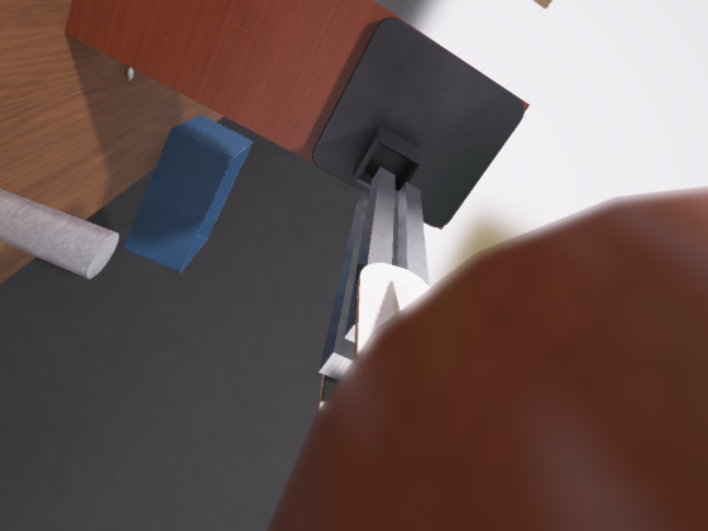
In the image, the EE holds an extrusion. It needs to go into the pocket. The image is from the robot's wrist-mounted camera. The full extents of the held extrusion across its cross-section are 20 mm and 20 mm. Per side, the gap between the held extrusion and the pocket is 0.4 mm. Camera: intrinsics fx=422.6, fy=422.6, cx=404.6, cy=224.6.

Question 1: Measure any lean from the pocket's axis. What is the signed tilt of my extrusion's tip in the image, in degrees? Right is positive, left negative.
3°
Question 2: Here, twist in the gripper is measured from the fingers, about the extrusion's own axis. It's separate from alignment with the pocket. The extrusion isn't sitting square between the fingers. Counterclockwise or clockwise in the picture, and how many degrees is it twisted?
Clockwise, 11°
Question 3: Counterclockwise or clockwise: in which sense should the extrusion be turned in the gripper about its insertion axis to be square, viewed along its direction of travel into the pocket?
Counterclockwise
